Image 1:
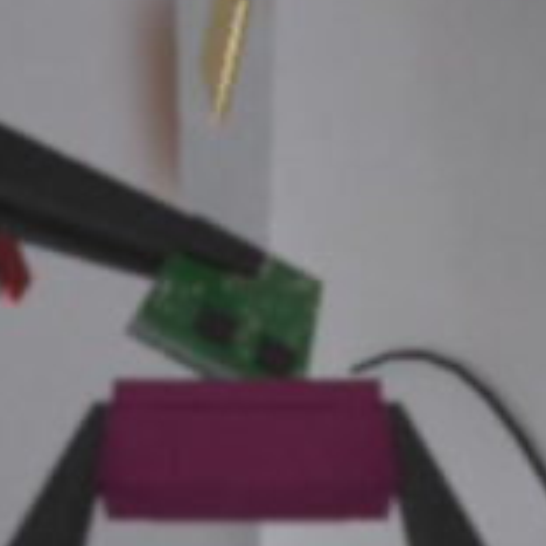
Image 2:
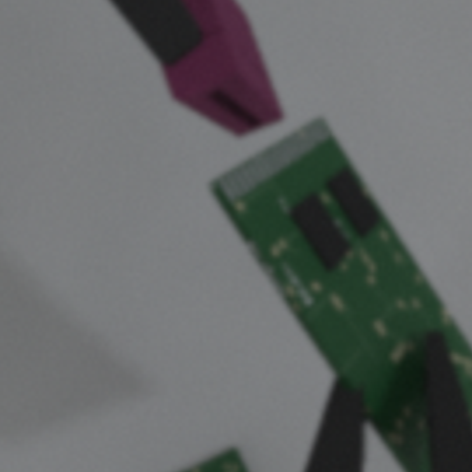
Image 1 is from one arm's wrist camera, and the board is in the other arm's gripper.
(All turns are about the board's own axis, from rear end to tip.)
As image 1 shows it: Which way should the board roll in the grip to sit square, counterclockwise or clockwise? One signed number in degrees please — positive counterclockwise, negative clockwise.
23
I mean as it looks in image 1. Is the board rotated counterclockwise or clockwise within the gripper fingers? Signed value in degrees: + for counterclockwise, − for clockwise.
-23
